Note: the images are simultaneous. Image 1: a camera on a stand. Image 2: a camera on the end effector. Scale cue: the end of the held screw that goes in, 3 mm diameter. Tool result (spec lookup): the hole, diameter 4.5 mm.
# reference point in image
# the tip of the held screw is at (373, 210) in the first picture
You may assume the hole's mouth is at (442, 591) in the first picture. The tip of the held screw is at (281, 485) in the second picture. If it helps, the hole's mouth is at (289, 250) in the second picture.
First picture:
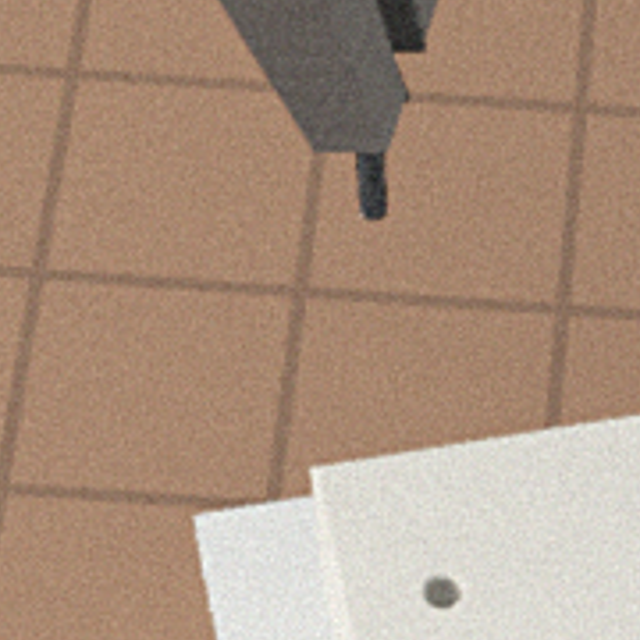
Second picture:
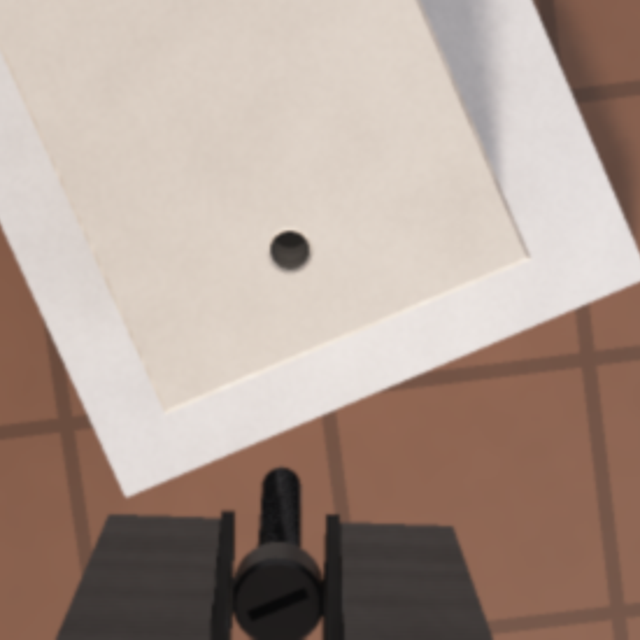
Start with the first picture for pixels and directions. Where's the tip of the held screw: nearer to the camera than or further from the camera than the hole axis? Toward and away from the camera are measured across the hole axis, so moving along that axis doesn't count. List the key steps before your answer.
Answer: Leading end at (373, 210), hole at (442, 591)
Gap along the axis ≈ 62.2 mm
Pushed straight in, it lands at (399, 581)
Its miss has a component of 11.9 px further from the camera
Scale that way ≈ 7.09 px/mm
Offset = 11.9 / 7.09 = 1.7 mm
Final answer: further
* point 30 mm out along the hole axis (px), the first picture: (434, 427)
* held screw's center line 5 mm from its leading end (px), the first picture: (371, 175)
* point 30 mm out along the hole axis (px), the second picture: (288, 313)
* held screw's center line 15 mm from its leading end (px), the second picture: (279, 564)
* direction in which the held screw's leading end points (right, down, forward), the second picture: [0.02, -0.09, 1.00]
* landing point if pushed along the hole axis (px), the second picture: (287, 296)
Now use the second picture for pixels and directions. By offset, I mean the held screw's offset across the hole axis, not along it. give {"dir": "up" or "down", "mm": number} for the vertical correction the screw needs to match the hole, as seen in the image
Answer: {"dir": "up", "mm": 5.2}
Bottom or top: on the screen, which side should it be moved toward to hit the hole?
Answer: top
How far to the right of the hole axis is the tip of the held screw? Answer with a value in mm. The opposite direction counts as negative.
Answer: -0.3
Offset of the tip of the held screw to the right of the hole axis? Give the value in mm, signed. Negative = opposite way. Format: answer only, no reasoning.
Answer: -0.3
